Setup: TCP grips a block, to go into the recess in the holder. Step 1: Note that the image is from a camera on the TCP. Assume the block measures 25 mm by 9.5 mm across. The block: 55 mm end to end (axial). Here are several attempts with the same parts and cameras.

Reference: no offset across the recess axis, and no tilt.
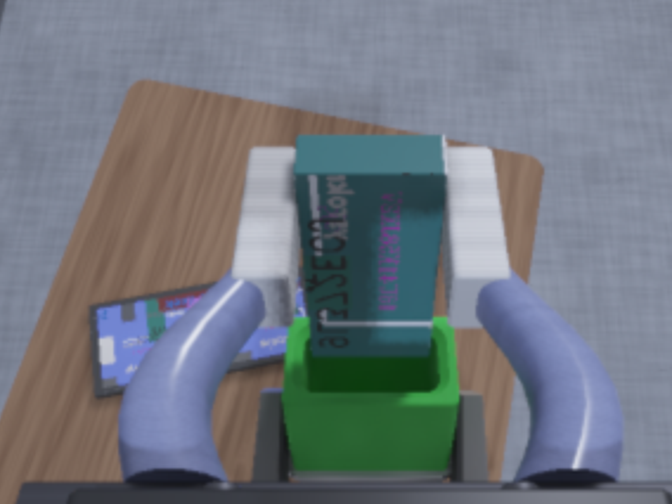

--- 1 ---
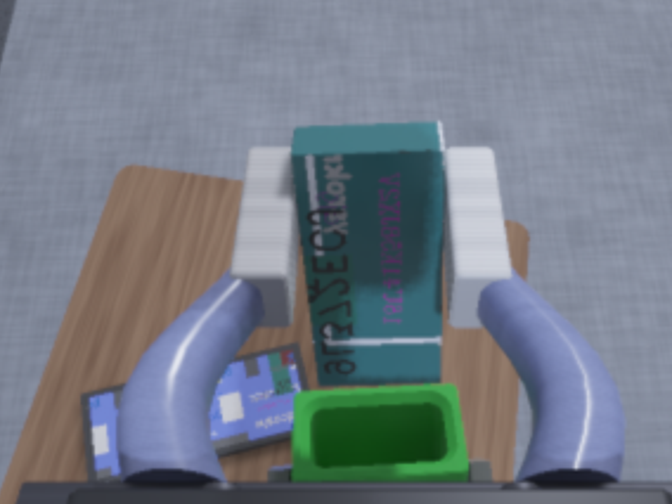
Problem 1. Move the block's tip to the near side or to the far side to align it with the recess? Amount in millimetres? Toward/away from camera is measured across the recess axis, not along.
0 mm
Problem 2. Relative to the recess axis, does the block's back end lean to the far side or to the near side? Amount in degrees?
Far side, 7 degrees
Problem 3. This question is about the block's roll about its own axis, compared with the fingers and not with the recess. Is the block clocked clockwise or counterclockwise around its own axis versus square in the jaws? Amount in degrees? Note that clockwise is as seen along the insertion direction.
0 degrees
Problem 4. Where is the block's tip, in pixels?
(379, 368)
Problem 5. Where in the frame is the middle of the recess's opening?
(377, 429)
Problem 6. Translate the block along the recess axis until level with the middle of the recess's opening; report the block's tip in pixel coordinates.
(380, 427)
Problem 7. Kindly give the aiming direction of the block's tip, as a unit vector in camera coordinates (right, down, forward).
[0.04, 0.81, 0.59]

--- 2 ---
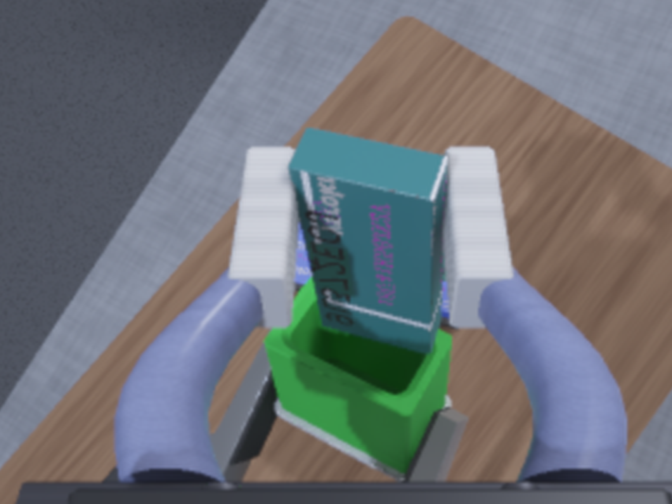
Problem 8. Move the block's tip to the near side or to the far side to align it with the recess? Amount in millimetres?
Far side, 1 mm
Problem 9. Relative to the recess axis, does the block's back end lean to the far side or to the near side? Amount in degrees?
Near side, 3 degrees
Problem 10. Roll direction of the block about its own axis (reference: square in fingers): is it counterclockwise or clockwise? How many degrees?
Clockwise, 18 degrees
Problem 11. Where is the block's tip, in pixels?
(381, 321)
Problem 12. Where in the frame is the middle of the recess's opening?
(357, 339)
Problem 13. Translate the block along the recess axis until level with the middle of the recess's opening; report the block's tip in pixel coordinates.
(382, 342)
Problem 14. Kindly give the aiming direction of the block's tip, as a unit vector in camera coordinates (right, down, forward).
[0.05, 0.59, 0.81]

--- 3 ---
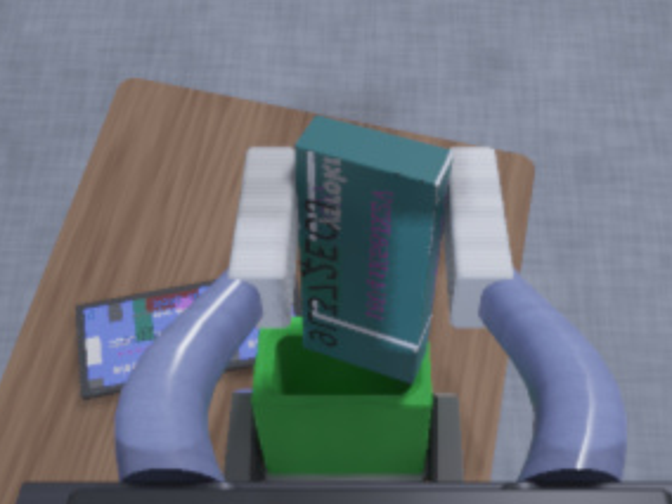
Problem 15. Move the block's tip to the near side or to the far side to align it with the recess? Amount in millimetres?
Far side, 1 mm
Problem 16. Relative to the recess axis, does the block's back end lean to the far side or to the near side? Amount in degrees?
Far side, 4 degrees
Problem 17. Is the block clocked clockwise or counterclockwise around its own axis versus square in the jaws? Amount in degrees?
Clockwise, 21 degrees
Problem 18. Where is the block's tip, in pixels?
(364, 348)
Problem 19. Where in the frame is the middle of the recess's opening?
(342, 359)
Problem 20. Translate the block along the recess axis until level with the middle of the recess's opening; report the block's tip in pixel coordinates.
(365, 363)
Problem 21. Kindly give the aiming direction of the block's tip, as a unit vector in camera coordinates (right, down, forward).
[-0.03, 0.72, 0.70]

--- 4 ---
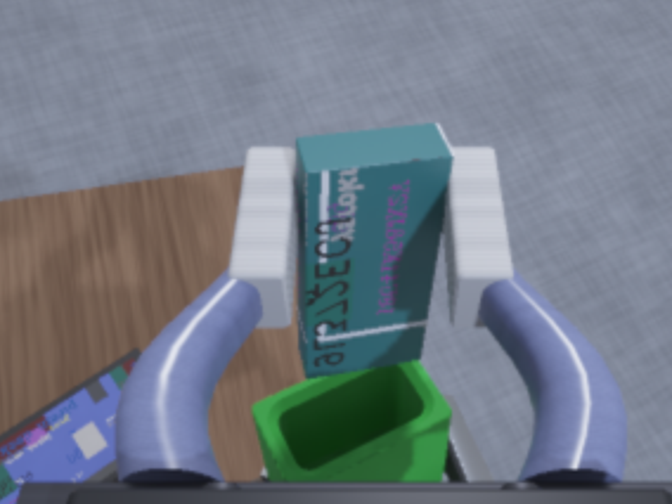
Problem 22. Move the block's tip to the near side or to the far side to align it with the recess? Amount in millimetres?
Near side, 7 mm
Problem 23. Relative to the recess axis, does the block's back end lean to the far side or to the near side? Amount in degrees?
Far side, 5 degrees
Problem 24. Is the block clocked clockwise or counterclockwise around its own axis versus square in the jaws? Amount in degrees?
Counterclockwise, 14 degrees
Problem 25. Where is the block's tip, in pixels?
(359, 352)
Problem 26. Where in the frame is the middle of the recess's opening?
(351, 409)
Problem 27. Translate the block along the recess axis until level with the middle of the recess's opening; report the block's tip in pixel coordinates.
(360, 380)
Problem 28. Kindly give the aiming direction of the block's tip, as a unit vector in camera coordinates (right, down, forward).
[-0.06, 0.73, 0.68]

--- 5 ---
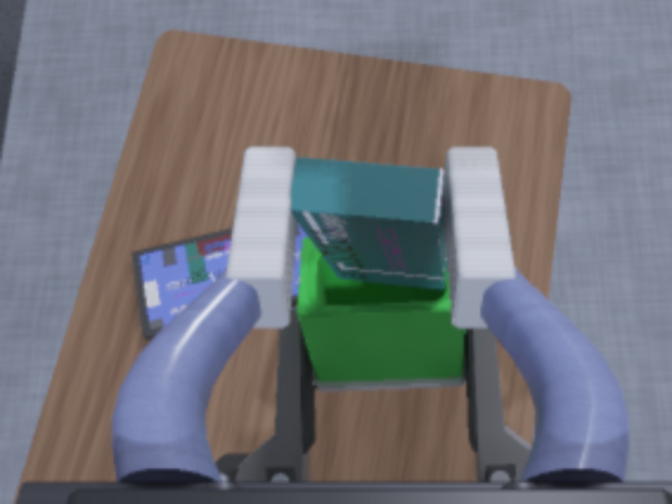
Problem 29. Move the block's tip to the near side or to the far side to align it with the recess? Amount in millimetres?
Far side, 1 mm
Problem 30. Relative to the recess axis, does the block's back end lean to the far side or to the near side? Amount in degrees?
Near side, 21 degrees
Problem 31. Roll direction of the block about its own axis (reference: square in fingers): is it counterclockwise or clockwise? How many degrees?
Clockwise, 7 degrees
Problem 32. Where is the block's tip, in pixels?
(392, 264)
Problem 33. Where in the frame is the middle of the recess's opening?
(380, 271)
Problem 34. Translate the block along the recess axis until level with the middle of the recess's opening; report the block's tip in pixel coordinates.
(393, 272)
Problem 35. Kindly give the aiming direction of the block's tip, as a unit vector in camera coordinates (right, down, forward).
[0.11, 0.28, 0.95]

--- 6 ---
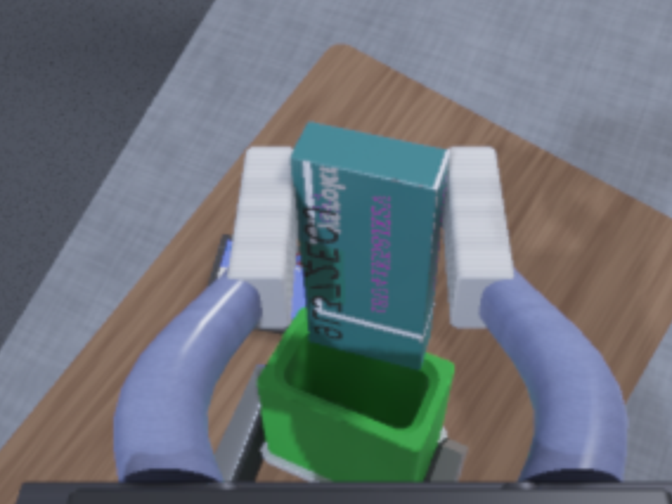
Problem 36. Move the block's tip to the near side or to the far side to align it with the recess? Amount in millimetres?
Near side, 5 mm
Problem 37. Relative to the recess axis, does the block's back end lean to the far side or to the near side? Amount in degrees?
Far side, 1 degree
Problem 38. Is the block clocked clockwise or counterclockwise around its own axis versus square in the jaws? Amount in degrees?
Clockwise, 17 degrees
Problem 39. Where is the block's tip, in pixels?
(370, 337)
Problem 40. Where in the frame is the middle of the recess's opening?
(356, 373)
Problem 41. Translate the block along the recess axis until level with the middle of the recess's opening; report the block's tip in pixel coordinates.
(369, 353)
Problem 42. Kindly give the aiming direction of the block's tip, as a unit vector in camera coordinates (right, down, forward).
[0.00, 0.67, 0.75]

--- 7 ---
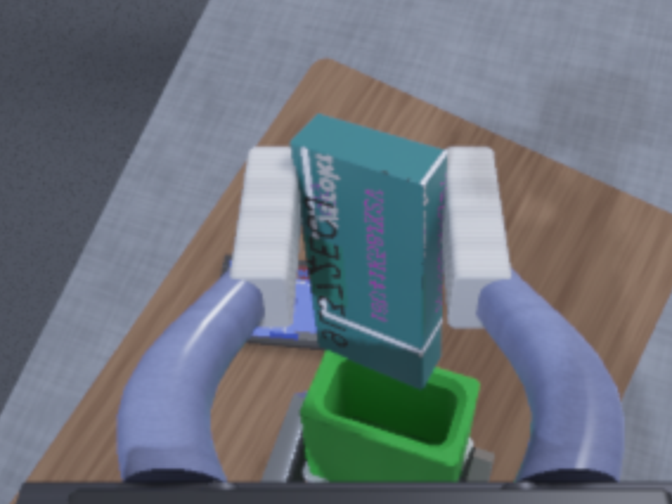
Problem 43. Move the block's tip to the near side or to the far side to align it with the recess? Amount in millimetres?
Far side, 2 mm
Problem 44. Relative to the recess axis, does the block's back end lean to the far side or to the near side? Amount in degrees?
Far side, 6 degrees
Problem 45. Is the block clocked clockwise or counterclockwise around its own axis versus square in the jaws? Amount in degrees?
Clockwise, 28 degrees
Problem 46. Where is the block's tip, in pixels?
(378, 351)
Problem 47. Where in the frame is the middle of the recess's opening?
(390, 397)
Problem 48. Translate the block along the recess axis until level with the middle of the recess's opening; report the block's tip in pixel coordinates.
(378, 404)
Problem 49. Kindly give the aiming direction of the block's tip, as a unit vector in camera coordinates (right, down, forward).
[0.04, 0.73, 0.68]
